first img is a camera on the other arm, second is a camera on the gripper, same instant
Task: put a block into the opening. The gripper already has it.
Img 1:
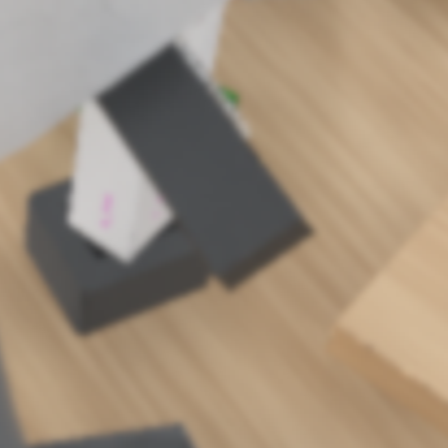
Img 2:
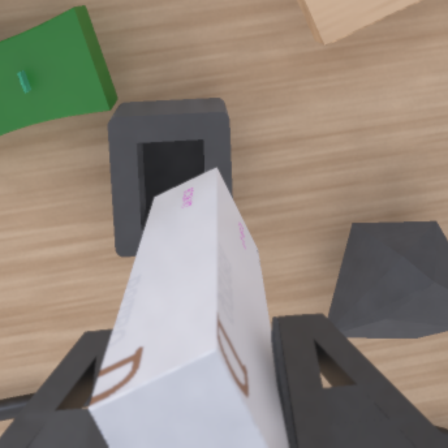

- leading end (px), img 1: (128, 213)
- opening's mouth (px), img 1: (123, 216)
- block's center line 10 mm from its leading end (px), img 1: (133, 175)
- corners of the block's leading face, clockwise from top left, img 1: (69, 223), (129, 166), (186, 203), (127, 262)
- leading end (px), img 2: (206, 223)
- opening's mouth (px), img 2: (172, 185)
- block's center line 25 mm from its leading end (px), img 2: (203, 294)
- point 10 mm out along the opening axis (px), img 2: (170, 203)
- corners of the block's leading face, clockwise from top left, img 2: (154, 196), (216, 166), (257, 248), (196, 278)
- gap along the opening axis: 10.8 mm
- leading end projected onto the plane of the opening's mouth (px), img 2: (205, 201)
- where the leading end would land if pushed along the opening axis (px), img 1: (122, 249)
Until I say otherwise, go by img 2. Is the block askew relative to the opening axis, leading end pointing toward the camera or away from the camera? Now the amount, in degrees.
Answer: 0.6 degrees away
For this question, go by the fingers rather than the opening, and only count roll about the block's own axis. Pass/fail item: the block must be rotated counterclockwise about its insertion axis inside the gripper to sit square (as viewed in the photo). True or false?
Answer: False
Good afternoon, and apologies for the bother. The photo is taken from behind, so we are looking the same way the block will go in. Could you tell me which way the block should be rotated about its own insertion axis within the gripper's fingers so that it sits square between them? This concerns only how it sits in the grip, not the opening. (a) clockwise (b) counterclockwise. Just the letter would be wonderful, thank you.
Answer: a
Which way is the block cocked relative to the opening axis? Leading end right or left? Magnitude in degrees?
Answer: 2.5 degrees right
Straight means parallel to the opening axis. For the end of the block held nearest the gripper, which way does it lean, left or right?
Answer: left
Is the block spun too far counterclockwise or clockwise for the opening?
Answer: Counterclockwise
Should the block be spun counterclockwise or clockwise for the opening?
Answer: Clockwise
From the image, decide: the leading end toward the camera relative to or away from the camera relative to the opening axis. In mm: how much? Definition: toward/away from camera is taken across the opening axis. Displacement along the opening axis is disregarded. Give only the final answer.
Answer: 3.2 mm away
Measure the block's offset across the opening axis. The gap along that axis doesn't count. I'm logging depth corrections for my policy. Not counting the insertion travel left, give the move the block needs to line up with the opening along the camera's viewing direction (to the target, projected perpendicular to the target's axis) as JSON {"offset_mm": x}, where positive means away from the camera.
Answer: {"offset_mm": -3.2}
